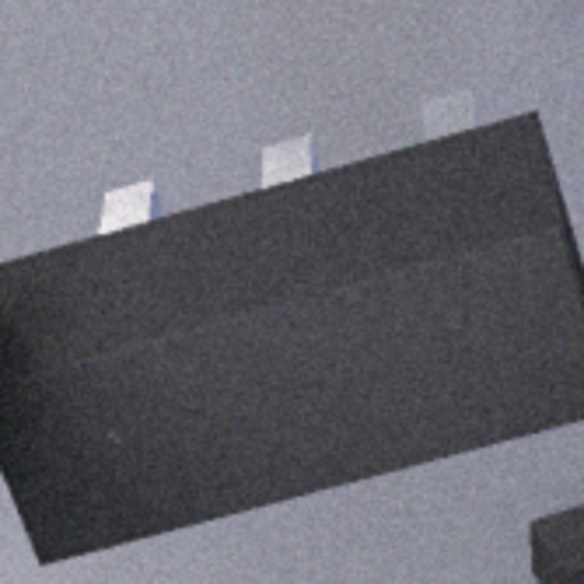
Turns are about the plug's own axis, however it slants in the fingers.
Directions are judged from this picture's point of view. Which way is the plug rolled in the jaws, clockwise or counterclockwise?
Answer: Counterclockwise
